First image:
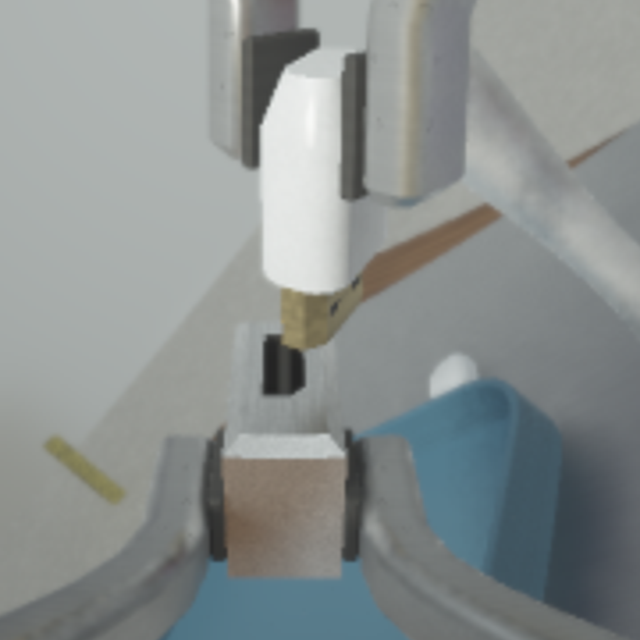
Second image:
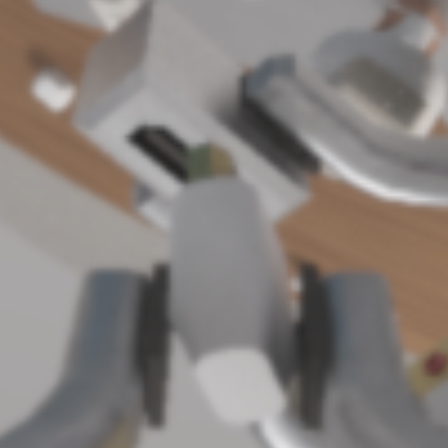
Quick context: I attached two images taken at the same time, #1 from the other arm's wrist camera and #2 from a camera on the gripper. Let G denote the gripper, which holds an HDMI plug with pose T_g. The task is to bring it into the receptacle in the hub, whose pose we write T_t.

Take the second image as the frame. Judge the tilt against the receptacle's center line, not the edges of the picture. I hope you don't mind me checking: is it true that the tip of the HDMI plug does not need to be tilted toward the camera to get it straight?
Yes
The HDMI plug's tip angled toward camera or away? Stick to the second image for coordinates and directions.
toward
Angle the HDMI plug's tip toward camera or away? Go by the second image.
away
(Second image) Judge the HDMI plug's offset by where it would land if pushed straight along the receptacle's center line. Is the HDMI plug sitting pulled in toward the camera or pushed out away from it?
Pulled in toward the camera, 2.0 mm.
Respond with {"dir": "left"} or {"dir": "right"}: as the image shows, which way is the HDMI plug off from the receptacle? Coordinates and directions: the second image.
{"dir": "right"}
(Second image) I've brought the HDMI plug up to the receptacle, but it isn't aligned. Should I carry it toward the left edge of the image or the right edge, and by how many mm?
The left edge, 5.2 mm
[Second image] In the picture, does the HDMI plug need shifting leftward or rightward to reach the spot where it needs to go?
It needs shifting leftward.
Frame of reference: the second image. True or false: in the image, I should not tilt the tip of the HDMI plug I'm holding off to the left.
True
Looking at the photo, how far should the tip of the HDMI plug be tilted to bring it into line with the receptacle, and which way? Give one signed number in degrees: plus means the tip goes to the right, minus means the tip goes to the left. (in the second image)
2°
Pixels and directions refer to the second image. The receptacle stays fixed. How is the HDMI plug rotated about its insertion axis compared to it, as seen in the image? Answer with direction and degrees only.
clockwise 28 degrees
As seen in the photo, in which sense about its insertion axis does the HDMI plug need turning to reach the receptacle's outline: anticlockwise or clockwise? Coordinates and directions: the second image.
anticlockwise
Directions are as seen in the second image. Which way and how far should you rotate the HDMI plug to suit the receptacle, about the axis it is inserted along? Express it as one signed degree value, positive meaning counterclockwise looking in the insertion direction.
+28°
